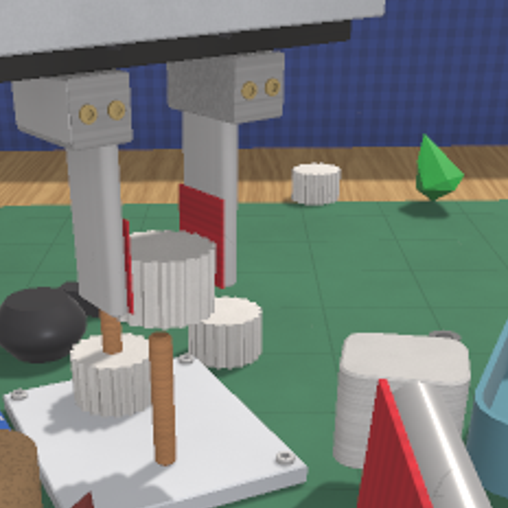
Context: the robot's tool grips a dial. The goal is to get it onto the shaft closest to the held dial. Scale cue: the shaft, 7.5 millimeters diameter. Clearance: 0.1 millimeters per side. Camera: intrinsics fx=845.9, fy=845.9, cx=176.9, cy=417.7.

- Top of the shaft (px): (160, 334)
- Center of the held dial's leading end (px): (162, 308)
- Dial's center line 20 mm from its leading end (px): (161, 246)
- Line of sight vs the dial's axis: 68 deg
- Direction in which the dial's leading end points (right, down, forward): [0.00, 0.87, 0.48]
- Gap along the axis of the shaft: 7.7 mm
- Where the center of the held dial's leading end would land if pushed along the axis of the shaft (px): (163, 331)
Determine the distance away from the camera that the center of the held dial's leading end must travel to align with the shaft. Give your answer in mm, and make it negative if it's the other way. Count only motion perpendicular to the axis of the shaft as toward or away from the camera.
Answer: -2.1
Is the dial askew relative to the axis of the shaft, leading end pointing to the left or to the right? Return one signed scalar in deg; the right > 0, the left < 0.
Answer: -1
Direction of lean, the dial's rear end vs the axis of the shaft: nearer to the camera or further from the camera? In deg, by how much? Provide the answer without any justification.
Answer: Further, 1 deg
